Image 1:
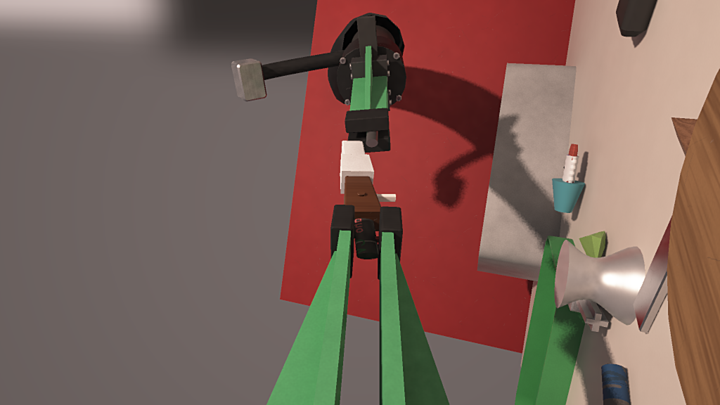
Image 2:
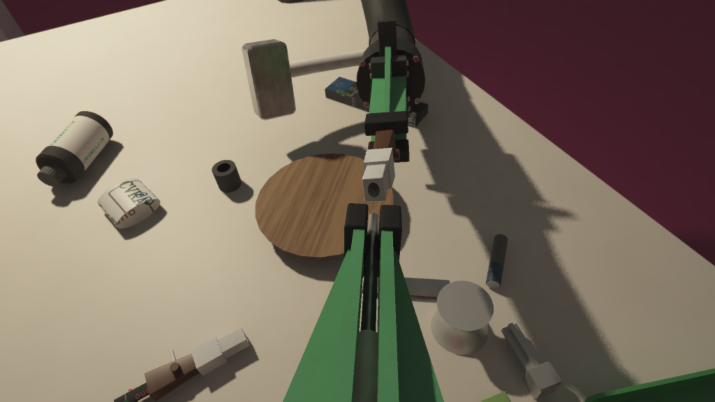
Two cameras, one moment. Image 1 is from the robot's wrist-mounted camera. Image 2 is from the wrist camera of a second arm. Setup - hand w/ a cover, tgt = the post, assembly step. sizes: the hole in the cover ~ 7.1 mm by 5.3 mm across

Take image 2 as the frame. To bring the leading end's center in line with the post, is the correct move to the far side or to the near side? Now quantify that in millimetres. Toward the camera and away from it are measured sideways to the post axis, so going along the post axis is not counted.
Far side, 11 mm
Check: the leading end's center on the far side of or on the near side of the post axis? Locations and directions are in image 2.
Near side
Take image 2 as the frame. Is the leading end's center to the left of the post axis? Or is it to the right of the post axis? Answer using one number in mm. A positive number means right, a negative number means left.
-1
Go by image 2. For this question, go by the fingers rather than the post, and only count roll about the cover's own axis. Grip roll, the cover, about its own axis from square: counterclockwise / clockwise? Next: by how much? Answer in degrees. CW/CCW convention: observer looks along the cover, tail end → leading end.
Clockwise, 3°
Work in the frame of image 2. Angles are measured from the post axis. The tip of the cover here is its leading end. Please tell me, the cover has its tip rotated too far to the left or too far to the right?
Too far to the left.
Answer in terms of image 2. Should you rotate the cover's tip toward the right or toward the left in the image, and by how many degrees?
Toward the right, 5°
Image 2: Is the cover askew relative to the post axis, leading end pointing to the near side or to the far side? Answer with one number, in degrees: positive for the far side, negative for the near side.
-7
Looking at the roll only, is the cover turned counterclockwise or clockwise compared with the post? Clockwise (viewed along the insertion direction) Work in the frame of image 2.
Clockwise
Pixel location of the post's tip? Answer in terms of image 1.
(371, 143)
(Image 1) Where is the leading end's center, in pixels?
(351, 148)
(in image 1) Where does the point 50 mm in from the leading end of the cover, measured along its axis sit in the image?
(359, 200)
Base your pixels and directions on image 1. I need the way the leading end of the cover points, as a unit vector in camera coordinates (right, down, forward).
[-0.09, -0.57, 0.82]
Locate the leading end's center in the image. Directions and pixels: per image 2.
(373, 190)
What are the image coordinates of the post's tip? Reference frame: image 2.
(373, 218)
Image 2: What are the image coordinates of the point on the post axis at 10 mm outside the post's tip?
(374, 206)
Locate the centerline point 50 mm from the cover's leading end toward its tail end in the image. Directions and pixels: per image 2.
(383, 153)
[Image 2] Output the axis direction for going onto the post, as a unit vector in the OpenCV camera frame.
[-0.06, 0.53, -0.85]
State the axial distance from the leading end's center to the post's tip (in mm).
7 mm
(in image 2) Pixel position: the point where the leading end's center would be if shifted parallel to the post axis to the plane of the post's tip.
(373, 198)
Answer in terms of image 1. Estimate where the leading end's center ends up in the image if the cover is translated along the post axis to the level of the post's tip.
(352, 143)
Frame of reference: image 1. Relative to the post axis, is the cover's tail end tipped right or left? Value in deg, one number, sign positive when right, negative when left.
7
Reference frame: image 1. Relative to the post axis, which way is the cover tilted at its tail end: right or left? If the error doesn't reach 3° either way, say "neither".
Right
